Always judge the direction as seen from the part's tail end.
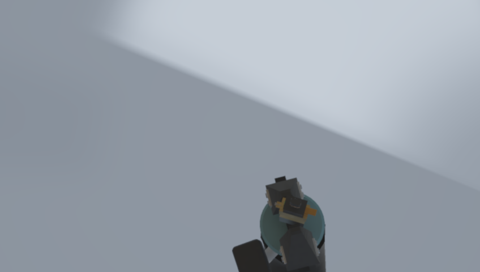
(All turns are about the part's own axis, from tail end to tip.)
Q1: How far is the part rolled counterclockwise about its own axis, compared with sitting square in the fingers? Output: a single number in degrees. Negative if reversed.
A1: 31
